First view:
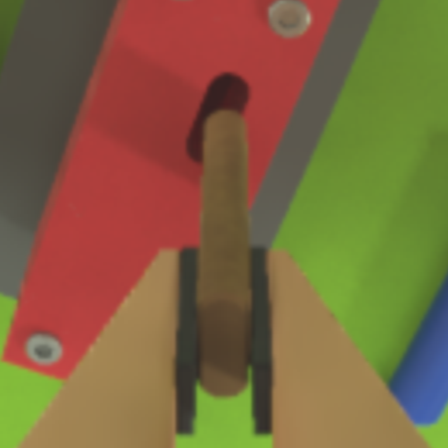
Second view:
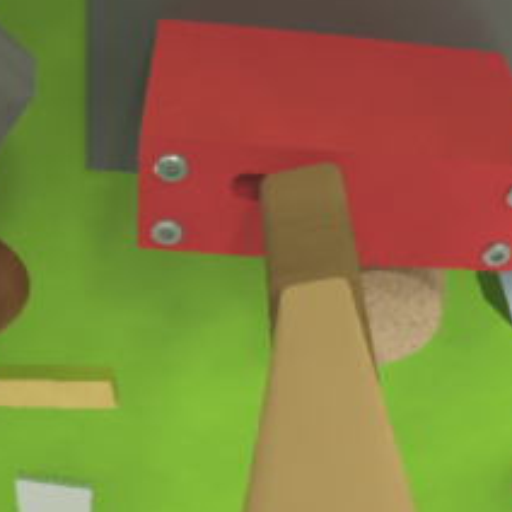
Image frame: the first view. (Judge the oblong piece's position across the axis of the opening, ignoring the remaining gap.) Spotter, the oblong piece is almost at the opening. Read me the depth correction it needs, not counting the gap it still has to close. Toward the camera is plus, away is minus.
+5.0 mm
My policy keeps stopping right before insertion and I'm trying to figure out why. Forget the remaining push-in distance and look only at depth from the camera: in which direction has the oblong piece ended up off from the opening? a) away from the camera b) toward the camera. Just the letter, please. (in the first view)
a
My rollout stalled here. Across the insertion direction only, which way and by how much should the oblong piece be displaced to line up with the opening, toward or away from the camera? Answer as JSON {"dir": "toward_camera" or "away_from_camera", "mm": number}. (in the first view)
{"dir": "toward_camera", "mm": 5.0}
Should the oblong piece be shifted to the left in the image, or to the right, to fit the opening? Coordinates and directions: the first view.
It should be shifted to the left.
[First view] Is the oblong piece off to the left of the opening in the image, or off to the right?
It's off to the right.
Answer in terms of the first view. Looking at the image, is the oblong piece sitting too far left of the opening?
No
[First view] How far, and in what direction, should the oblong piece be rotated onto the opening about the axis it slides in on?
20.5 degrees clockwise
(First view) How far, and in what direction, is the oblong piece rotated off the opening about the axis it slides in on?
20.5 degrees counterclockwise
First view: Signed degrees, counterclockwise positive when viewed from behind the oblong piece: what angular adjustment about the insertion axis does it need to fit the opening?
-20.5
